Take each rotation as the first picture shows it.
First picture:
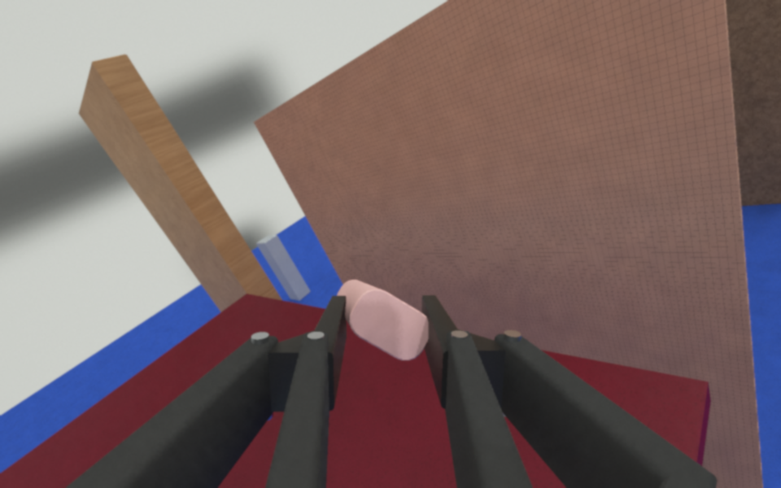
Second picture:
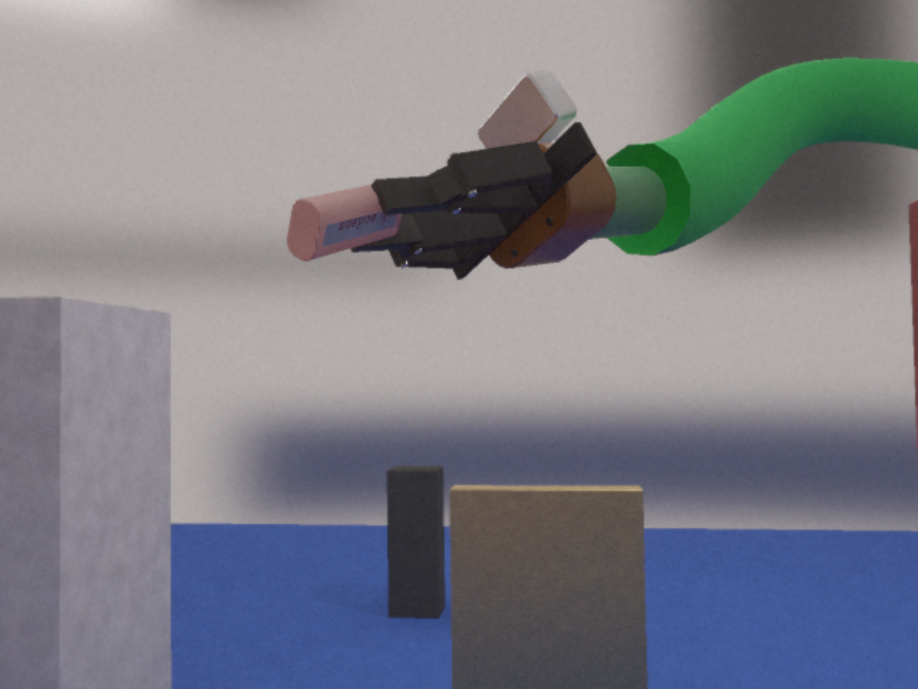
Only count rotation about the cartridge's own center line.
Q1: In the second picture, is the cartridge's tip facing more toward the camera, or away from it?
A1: Toward
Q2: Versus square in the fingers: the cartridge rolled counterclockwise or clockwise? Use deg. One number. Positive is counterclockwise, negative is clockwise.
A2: -31
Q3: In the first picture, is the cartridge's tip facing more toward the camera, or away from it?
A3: Away
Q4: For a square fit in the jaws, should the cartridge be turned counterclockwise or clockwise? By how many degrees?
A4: 31° counterclockwise
